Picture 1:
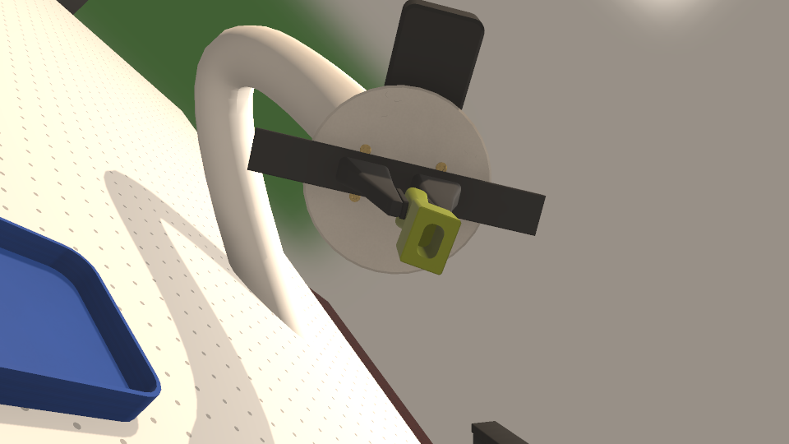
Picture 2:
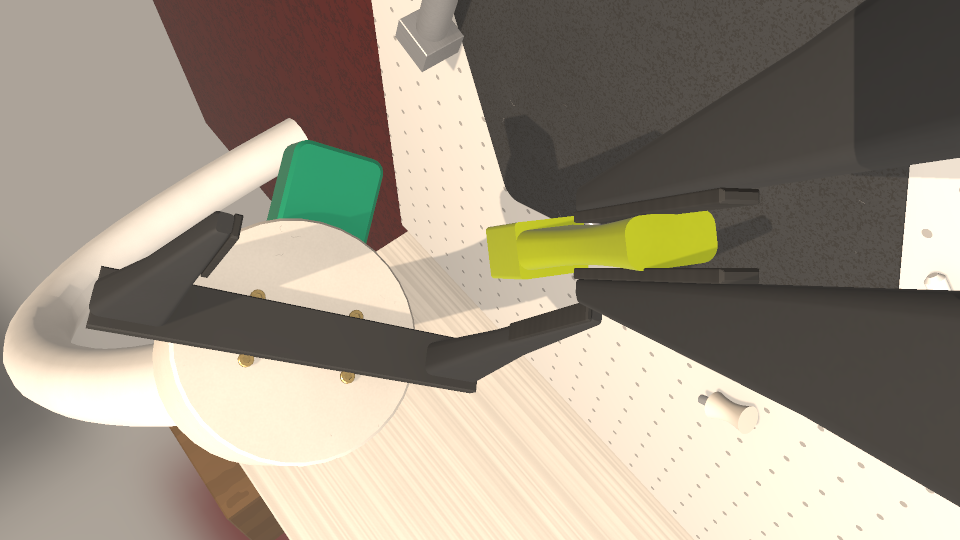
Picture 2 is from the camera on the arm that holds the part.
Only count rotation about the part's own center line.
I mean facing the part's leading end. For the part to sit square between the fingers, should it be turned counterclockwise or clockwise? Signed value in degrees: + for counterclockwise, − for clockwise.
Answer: 7
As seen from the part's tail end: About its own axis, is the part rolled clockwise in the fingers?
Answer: No
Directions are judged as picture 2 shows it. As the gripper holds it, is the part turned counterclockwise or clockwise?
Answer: Counterclockwise
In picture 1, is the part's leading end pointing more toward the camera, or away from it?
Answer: Toward
